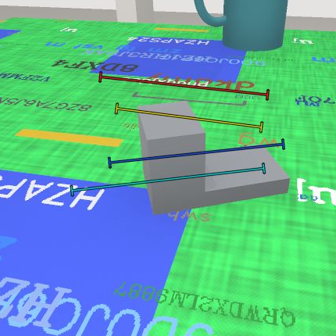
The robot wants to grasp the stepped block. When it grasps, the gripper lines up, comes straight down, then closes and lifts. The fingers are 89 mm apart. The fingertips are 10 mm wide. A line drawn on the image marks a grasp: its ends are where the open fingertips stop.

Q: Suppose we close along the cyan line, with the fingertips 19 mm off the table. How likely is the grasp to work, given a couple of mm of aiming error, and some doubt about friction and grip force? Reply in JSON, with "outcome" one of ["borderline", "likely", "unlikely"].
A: {"outcome": "likely"}
